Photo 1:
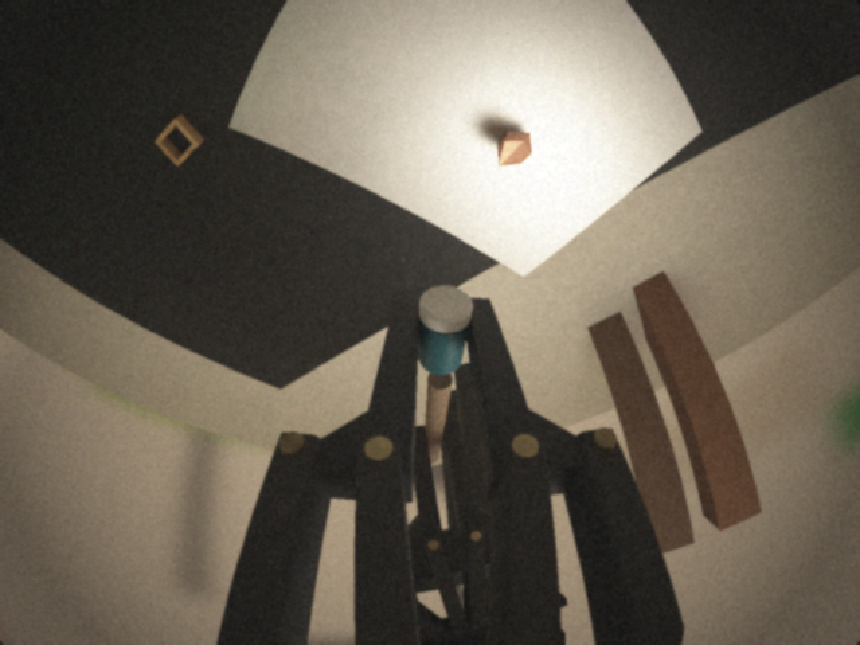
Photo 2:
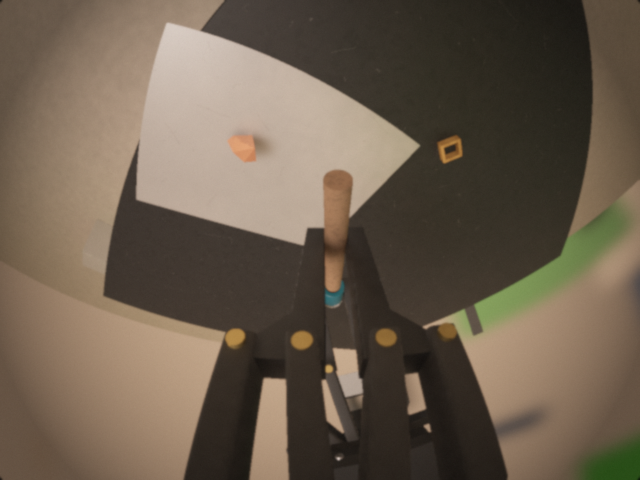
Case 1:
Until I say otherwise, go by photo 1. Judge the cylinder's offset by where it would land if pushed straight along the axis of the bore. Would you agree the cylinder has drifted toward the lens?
Yes
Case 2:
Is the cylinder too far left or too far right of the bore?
right
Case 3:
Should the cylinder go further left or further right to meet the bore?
left
